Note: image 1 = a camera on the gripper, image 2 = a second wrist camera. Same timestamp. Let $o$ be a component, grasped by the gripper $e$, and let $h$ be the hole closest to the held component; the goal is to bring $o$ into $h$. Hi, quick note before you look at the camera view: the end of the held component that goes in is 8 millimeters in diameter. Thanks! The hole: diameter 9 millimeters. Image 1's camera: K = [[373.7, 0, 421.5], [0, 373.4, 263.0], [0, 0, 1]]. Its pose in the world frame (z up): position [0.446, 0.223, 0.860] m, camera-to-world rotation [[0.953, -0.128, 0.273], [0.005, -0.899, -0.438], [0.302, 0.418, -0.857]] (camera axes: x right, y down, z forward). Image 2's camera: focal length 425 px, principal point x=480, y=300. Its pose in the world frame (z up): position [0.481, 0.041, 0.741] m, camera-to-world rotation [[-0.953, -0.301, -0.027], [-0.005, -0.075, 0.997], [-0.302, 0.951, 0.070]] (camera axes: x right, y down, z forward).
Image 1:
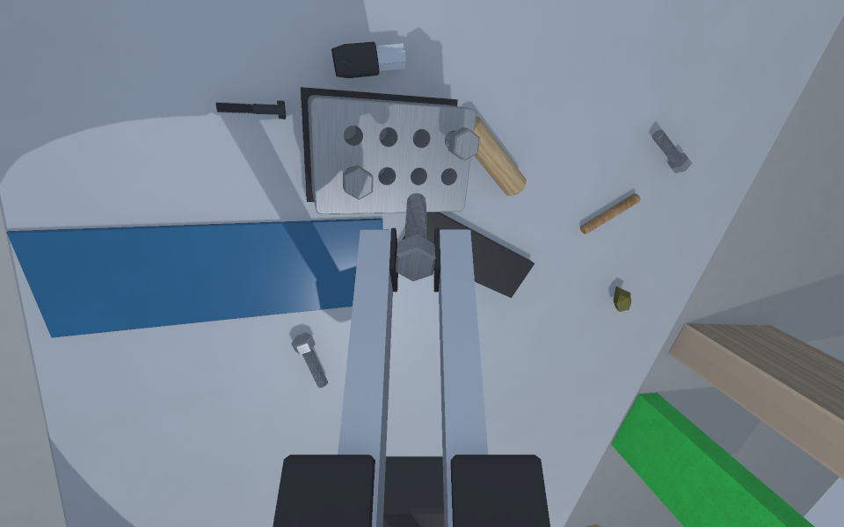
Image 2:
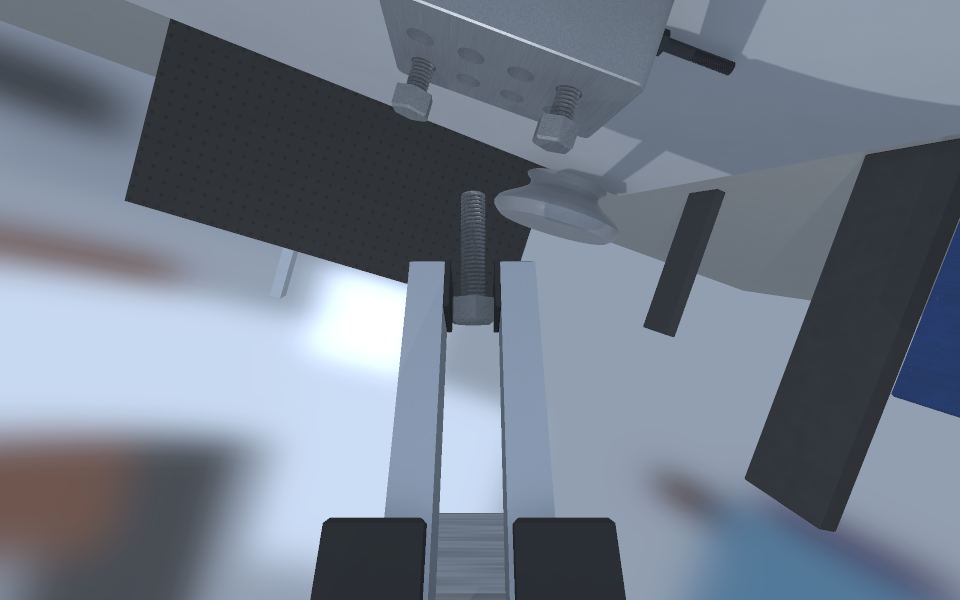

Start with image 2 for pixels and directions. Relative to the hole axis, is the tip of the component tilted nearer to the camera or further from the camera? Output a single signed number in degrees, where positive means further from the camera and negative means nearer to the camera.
+15

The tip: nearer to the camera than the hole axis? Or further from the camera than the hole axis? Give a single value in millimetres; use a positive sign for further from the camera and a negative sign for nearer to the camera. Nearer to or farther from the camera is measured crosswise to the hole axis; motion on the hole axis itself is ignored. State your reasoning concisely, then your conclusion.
Image 2: tip at x=473, y=195, hole at x=520, y=74
Image 1: tip at x=416, y=201, hole at x=387, y=176
Let g be the gap along the axis, d the offset away from image 2's camera, and s the offset to the right in image 2
s ≈ -3.0 mm
In image 2 it looks 36.9 mm out along the axis: 0.91 g + 0.41 d = 36.9
In image 1 it looks 15.3 mm out along the axis: 0.3 g - 0.66 d - 0.69 s = 15.3
Solving: g = 41.2 mm, d = -1.3 mm
Answer: -1.3

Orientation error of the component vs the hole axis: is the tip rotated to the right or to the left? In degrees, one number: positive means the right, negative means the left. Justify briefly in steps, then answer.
Tip at x=473, y=195
30 mm back along its center line: x=472, y=286
If it were straight, that would be at x=445, y=284
The difference has a component of 26.4 px to the right
At about 3.14 px/mm, that's 26.4 / 3.14 = 8.4 mm
Its rear end leans asin(8.4 / 30) = 16° that way, so its tip points to the left
Answer: -16
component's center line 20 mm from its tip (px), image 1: x=416, y=228
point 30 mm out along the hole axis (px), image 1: x=402, y=191
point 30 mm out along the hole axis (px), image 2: x=491, y=165
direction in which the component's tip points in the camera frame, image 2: [0.00, -0.99, 0.15]
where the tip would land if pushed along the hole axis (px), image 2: x=512, y=69
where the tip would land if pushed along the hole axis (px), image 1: x=392, y=178

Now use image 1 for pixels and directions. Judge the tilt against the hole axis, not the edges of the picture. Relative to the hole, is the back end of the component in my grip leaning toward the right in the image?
No

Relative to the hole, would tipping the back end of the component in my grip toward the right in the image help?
Yes
